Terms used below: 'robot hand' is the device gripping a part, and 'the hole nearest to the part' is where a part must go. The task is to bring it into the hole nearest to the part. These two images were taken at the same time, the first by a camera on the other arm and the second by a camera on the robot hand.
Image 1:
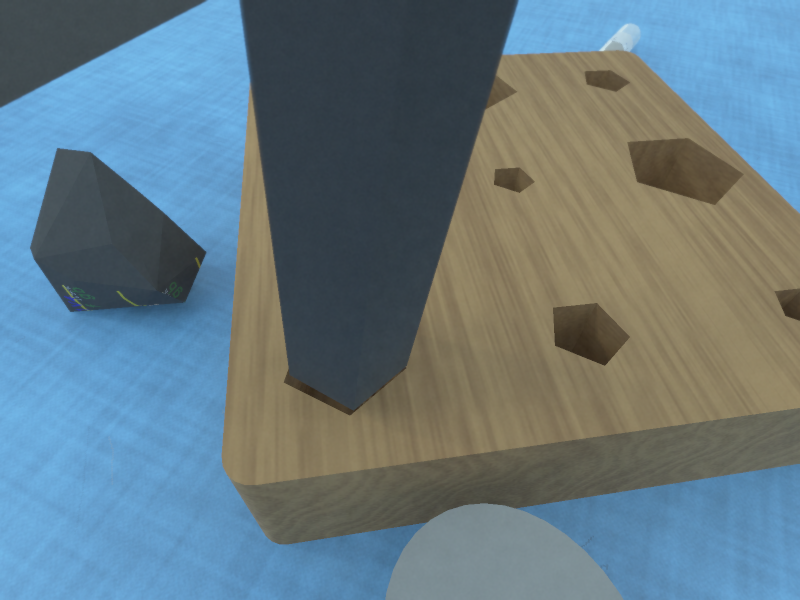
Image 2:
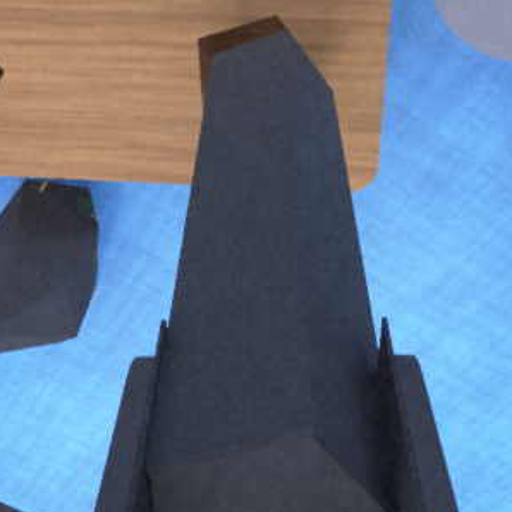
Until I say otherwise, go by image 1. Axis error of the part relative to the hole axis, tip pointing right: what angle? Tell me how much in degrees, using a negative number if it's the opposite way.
-4
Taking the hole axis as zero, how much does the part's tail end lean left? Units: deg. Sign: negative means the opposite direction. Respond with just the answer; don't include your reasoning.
-4
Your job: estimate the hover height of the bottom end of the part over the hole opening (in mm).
7
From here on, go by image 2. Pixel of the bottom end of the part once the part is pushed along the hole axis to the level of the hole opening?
(271, 77)
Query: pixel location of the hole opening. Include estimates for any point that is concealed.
(256, 80)
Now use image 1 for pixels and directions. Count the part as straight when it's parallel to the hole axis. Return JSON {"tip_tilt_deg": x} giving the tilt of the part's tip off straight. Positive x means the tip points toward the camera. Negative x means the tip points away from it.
{"tip_tilt_deg": -7}
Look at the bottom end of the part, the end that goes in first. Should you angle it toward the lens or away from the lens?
toward
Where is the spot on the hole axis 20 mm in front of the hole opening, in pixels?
(339, 310)
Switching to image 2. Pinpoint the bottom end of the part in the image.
(267, 90)
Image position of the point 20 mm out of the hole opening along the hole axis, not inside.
(244, 120)
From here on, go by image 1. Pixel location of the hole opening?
(344, 358)
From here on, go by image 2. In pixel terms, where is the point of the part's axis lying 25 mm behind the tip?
(267, 137)
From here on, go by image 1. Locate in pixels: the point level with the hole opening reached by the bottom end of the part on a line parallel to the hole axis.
(349, 369)
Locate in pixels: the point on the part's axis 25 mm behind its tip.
(352, 296)
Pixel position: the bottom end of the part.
(347, 354)
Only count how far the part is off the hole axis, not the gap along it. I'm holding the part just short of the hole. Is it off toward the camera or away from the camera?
It's off toward the camera.
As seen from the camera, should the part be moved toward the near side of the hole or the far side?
far
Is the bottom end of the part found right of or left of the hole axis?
Right
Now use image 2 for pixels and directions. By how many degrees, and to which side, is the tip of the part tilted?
5° to the left
